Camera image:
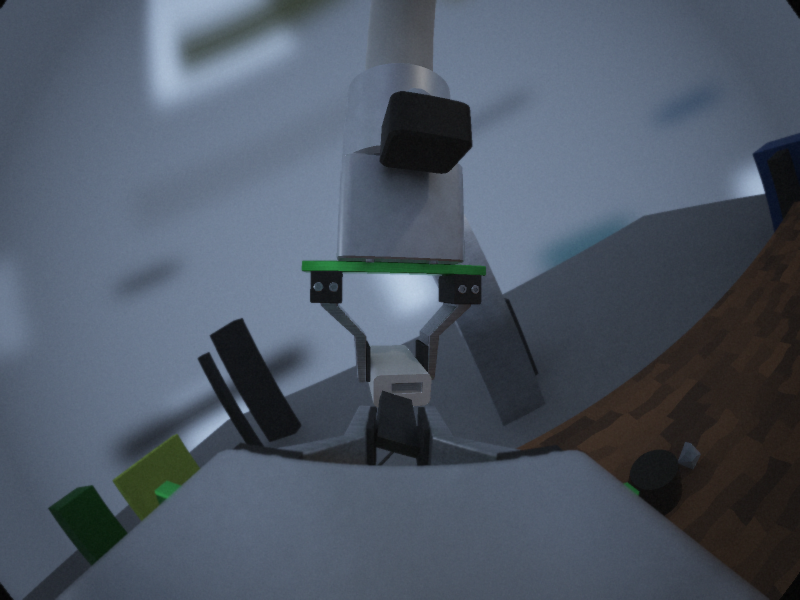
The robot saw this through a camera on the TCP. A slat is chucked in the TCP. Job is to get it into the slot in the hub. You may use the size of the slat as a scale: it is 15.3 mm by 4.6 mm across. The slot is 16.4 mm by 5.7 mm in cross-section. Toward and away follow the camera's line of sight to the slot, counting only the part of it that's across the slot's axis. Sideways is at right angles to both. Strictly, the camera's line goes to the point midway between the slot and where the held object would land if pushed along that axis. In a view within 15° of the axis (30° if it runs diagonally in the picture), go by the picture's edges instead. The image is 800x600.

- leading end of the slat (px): (395,399)
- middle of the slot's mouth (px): (407,388)
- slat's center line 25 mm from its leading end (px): (396,418)
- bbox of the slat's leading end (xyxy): [379, 390, 411, 407]
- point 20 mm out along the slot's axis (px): (415,404)
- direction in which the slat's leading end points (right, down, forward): [-0.01, 0.01, 1.00]
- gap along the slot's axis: 8 mm
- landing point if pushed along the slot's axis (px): (393,393)

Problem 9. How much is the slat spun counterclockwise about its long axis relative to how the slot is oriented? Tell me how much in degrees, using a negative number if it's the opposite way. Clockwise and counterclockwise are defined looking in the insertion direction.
-18

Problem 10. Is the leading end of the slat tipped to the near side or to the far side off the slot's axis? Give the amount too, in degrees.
far side, 9°

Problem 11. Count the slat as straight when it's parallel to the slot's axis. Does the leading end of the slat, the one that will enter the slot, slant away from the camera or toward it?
away

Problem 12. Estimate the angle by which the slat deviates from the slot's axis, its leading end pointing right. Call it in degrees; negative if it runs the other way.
6

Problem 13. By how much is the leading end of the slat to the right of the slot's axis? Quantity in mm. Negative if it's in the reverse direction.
-8

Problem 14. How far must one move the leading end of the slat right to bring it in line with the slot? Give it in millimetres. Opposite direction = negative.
8

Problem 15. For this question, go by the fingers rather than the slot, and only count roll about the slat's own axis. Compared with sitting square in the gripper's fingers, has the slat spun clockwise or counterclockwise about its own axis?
clockwise

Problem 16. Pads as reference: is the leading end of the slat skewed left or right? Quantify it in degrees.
0°
